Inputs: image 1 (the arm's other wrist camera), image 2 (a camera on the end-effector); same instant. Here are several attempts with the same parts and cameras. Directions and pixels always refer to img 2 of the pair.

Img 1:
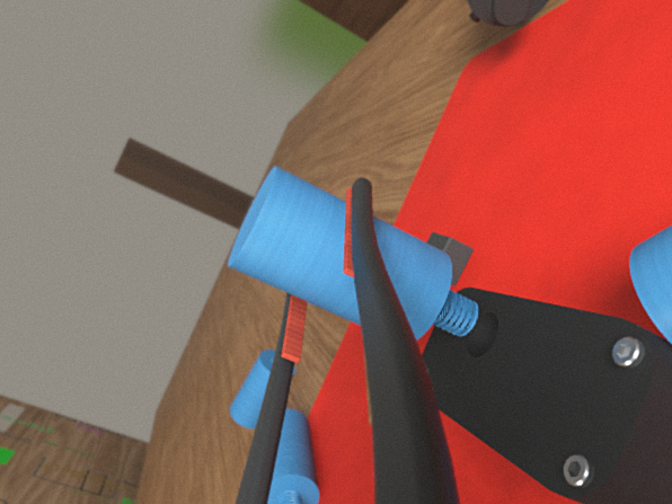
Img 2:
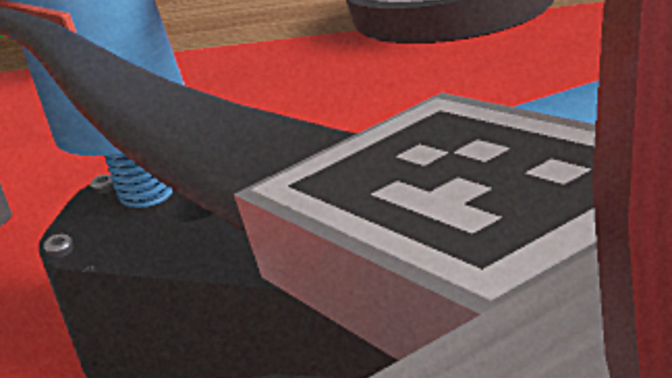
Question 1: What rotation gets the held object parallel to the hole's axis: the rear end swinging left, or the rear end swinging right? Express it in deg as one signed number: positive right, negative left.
-0.6

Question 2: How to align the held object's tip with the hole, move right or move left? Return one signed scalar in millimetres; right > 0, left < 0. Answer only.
6.6

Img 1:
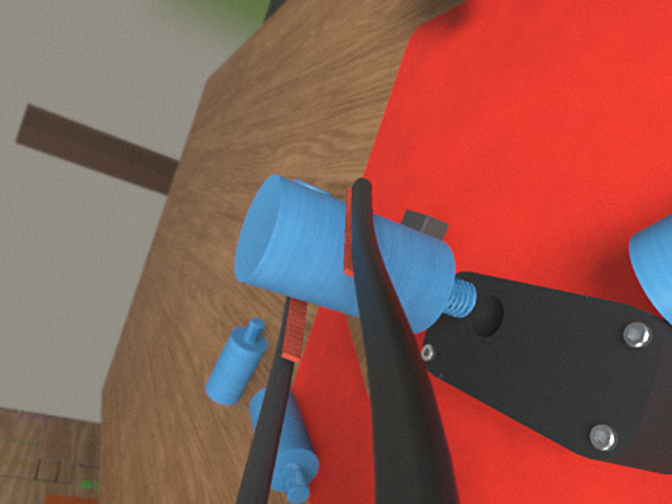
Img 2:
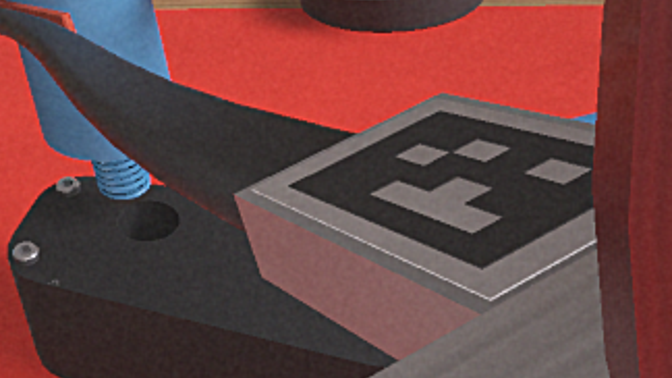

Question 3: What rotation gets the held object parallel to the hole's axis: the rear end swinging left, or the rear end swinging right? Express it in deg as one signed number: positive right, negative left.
0.0

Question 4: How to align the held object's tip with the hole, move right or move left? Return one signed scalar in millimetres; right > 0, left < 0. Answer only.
2.5

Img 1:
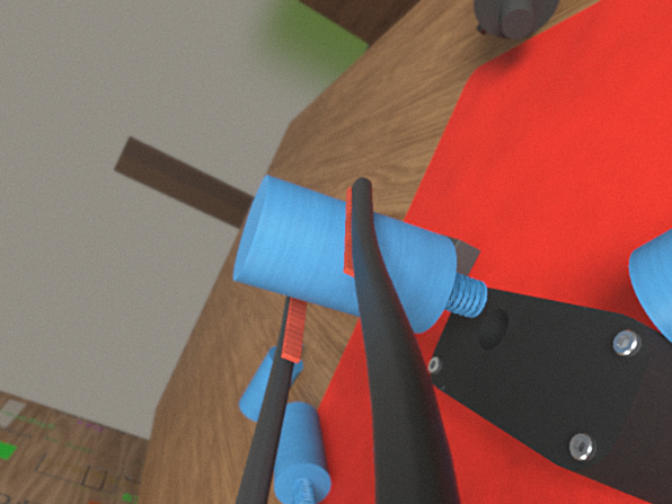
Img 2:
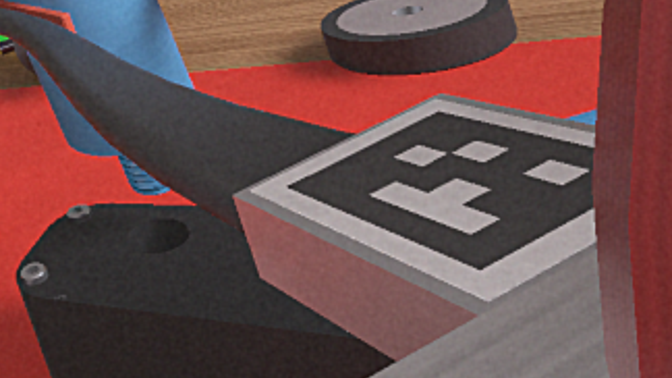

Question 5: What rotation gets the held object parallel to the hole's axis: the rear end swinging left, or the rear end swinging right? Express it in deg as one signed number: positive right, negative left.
3.7

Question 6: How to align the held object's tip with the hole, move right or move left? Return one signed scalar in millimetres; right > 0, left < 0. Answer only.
-3.2
